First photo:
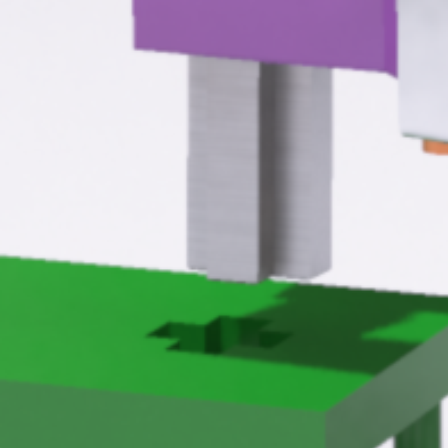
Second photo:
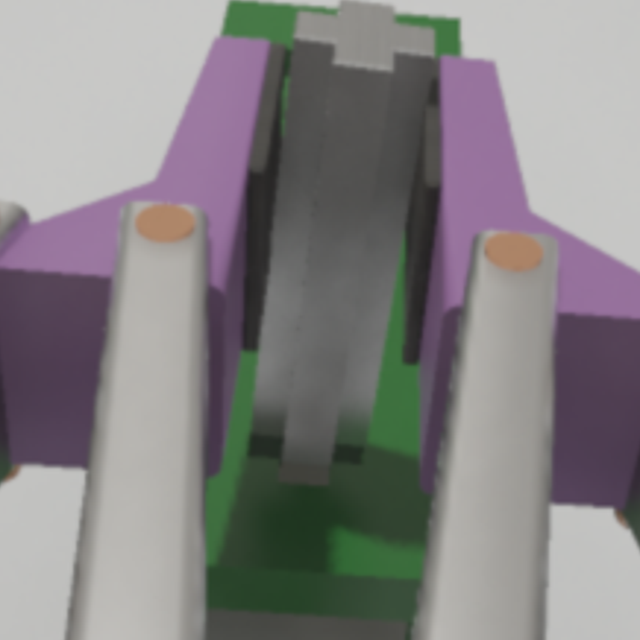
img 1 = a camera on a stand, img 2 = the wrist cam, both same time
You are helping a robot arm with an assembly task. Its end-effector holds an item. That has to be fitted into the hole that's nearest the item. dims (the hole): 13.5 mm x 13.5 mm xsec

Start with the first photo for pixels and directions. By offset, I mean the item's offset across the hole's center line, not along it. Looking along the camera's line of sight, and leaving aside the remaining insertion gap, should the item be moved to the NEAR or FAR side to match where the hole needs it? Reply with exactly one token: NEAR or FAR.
FAR
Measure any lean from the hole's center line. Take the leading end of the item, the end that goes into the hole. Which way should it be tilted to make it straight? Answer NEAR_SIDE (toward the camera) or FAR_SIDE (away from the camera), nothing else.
FAR_SIDE
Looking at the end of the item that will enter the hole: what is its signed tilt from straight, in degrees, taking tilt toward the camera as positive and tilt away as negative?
3°
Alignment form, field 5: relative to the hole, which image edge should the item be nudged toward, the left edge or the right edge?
Left edge
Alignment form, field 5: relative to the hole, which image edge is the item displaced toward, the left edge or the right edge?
Right edge
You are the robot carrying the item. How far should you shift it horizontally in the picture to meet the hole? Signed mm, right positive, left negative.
-3.9 mm
